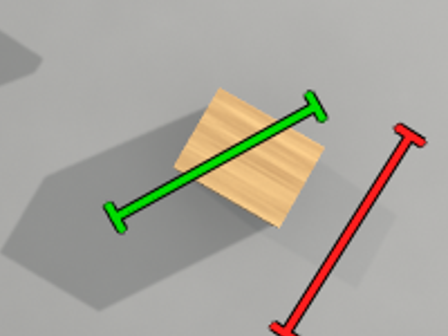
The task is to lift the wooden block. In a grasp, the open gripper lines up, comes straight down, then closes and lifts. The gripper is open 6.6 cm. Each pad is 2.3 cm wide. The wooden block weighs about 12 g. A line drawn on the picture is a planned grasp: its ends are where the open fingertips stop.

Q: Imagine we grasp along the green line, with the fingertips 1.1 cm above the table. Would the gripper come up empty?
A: No.
